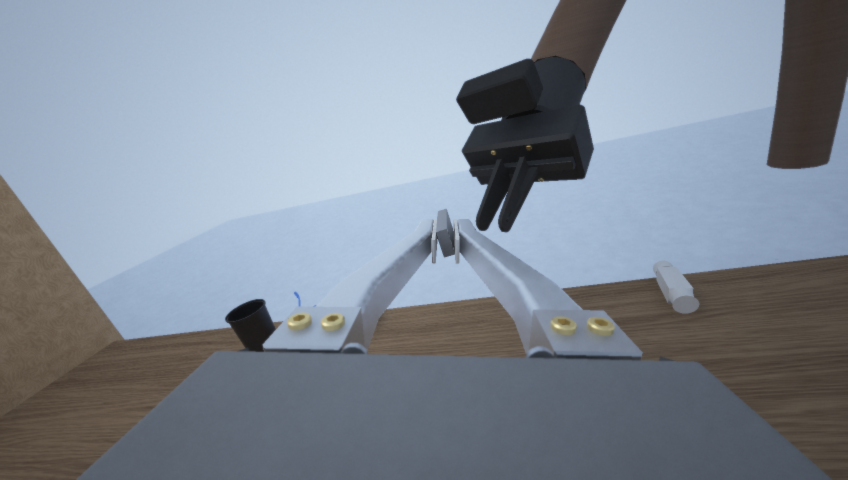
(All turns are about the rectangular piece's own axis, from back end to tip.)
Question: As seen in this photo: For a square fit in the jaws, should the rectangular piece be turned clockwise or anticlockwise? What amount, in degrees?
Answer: clockwise, 17°
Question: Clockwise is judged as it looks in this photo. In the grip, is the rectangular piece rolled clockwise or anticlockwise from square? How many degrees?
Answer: anticlockwise, 17°
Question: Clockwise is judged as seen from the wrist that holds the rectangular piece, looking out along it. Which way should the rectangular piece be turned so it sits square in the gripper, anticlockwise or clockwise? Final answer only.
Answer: clockwise
